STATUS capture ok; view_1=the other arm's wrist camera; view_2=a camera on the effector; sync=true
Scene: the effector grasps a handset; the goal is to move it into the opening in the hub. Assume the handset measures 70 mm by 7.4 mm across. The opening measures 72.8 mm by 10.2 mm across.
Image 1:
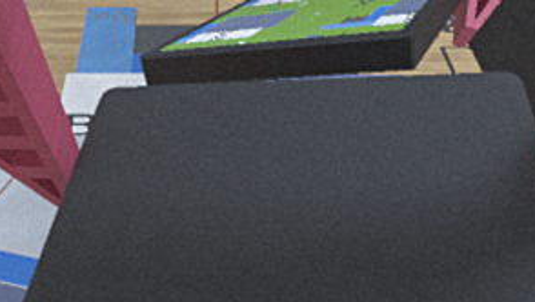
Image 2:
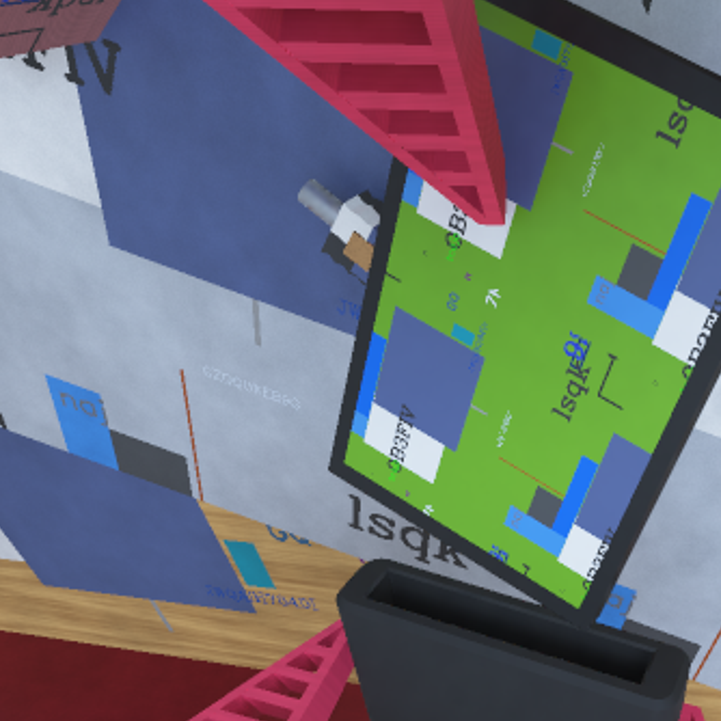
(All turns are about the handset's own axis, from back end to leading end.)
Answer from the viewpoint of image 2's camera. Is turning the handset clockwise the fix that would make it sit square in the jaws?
no
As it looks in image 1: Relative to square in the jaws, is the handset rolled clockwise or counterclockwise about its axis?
counterclockwise
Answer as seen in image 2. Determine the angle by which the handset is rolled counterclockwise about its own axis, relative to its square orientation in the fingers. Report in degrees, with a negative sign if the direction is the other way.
-22
